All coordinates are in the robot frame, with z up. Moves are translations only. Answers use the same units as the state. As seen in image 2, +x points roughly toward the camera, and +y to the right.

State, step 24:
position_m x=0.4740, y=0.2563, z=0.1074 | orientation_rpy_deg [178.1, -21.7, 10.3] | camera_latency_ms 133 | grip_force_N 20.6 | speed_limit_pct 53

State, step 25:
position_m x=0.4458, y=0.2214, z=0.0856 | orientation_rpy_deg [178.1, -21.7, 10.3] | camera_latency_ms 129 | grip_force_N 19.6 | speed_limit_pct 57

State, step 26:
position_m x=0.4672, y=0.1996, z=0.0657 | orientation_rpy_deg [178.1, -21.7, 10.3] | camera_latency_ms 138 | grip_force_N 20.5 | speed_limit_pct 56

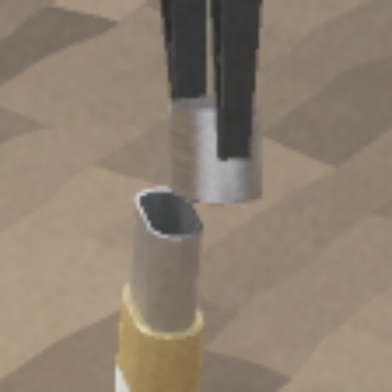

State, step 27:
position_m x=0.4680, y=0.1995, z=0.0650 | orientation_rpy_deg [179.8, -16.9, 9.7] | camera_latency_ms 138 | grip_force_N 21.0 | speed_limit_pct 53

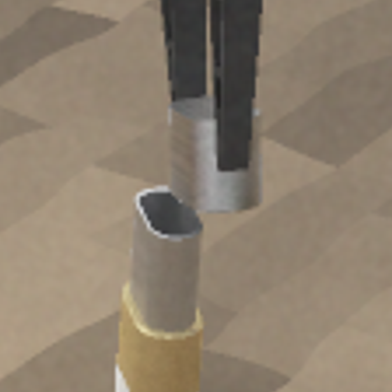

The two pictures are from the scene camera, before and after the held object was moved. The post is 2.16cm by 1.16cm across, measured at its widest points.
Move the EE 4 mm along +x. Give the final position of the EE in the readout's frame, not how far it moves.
x=0.4720, y=0.1995, z=0.0650

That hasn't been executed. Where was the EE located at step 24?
x=0.4740, y=0.2563, z=0.1074
